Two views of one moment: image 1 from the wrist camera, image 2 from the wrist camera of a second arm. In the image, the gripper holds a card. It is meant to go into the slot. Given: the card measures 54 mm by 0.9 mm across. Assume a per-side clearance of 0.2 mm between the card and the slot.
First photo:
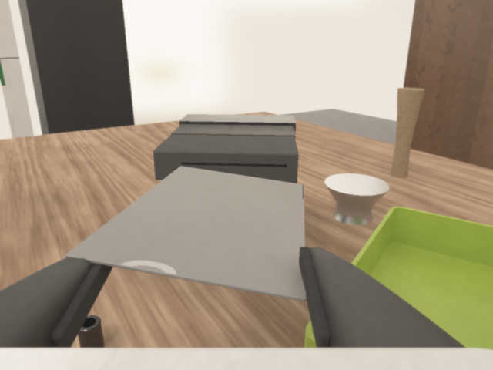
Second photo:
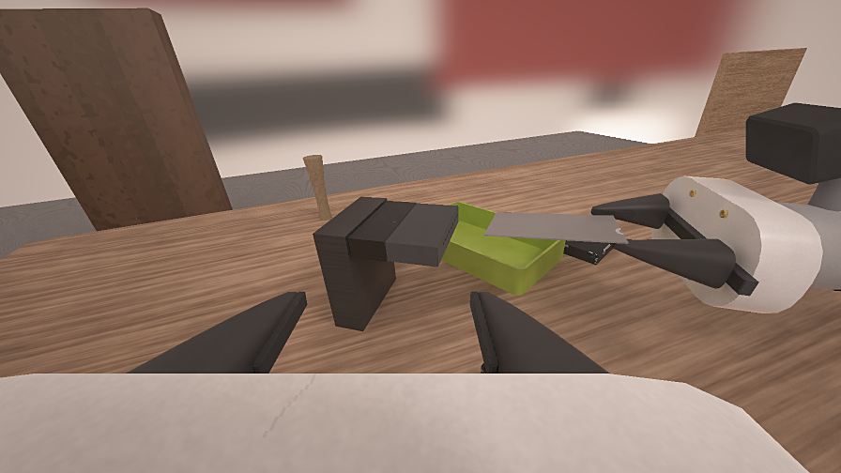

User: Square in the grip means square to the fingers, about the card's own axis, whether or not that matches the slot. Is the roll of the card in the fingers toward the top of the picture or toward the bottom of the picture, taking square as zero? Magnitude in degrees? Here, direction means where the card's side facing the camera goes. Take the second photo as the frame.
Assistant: 7° up
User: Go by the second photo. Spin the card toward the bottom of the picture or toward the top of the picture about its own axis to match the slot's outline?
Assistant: down
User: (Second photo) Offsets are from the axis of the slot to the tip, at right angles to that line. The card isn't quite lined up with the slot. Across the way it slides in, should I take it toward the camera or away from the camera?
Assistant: toward
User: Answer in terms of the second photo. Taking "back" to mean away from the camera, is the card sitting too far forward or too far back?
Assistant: too far back
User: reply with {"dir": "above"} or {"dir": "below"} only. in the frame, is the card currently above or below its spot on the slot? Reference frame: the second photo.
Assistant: {"dir": "above"}
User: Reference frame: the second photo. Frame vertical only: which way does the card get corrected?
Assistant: Toward the bottom
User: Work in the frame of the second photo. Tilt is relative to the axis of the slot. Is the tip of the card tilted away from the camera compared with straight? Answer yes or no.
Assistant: yes
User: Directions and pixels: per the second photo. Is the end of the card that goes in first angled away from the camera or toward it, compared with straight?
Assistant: away
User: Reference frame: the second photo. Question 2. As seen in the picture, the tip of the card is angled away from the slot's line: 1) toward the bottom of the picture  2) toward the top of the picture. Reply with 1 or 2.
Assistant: 1
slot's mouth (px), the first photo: [233, 164]
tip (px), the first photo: [241, 176]
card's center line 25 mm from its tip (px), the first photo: [230, 193]
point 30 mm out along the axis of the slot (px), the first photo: [226, 185]
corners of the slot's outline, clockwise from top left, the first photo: [183, 162], [285, 164], [285, 167], [183, 164]
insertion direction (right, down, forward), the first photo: [0.07, -0.33, 0.94]
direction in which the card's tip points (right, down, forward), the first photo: [0.14, -0.26, 0.95]
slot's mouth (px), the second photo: [450, 228]
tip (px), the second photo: [490, 222]
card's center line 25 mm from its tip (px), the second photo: [524, 224]
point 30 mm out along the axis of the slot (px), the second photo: [489, 231]
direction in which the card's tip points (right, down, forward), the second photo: [-0.92, -0.06, 0.38]
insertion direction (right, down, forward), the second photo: [-0.95, -0.09, 0.29]
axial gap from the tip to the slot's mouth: 30.1 mm
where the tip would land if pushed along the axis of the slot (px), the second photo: [452, 220]
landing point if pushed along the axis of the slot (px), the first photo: [245, 156]
